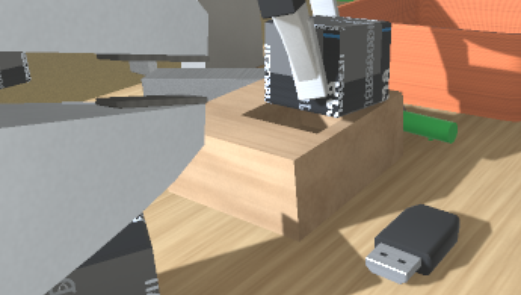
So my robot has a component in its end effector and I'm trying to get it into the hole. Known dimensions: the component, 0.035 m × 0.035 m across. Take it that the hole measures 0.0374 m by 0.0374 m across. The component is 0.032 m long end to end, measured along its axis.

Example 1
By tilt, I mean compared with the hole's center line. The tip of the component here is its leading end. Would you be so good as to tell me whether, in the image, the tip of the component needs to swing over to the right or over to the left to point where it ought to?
It needs to swing 4° over to the right.
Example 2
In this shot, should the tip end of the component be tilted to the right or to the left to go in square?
It should be tilted to the right.
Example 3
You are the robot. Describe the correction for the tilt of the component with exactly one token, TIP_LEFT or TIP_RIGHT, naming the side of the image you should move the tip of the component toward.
TIP_RIGHT
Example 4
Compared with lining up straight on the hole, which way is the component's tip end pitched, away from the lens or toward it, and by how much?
Toward the lens, 6°
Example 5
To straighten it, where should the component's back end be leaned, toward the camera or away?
It should be leaned toward the camera.
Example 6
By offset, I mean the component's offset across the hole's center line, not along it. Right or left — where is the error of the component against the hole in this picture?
Right
